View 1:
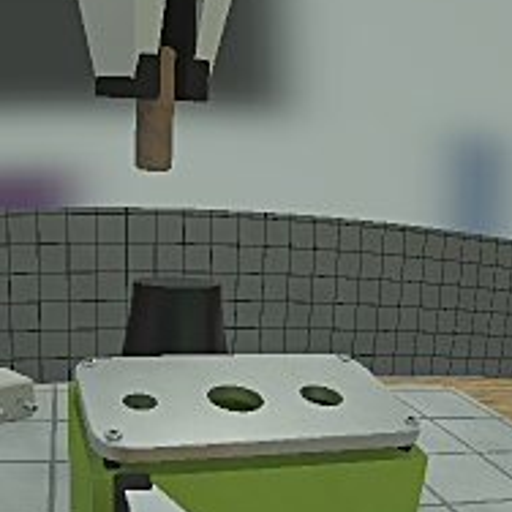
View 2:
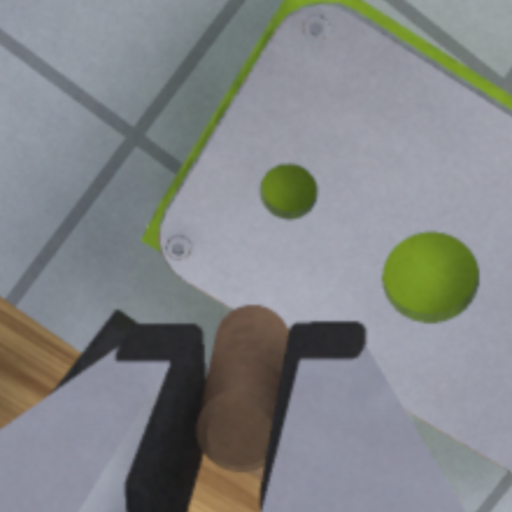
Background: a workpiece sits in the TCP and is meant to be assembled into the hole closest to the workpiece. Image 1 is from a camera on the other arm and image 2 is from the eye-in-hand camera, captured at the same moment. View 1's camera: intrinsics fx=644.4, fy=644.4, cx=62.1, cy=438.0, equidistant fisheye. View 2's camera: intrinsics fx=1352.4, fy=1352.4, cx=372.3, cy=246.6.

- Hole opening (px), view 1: (139, 401)
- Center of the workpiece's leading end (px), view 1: (153, 170)
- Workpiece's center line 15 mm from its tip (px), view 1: (154, 114)
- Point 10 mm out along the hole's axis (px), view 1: (142, 371)
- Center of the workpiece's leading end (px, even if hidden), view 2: (253, 337)
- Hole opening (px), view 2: (288, 191)
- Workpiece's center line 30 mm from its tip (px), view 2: (242, 425)
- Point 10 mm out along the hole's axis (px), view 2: (284, 208)
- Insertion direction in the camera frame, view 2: [0.01, -0.32, 0.95]
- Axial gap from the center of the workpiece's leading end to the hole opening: 68 mm
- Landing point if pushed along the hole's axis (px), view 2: (288, 191)
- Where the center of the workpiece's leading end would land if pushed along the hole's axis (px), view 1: (139, 401)
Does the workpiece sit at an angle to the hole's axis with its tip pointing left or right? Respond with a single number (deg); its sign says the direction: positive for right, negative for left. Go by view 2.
-2
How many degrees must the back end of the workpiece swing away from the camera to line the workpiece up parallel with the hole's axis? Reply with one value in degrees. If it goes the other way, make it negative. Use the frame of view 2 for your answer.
5
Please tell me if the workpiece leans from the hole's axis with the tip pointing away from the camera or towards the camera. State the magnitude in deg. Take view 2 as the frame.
Away, 5°
